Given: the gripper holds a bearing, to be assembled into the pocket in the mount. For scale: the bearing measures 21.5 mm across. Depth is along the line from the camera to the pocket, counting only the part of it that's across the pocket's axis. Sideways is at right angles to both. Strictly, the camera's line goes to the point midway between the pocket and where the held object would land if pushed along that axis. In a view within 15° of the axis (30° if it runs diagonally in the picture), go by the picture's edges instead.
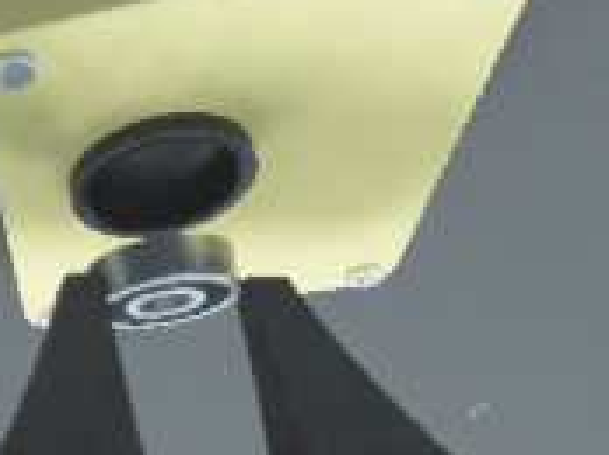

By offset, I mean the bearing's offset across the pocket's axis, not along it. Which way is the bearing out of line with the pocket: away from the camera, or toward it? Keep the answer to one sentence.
It is out of line away from the camera.
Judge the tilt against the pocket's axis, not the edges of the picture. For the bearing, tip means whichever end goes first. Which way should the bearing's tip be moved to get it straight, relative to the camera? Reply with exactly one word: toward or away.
away
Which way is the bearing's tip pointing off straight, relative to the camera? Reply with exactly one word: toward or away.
toward
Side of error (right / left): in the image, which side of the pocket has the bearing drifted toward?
Left
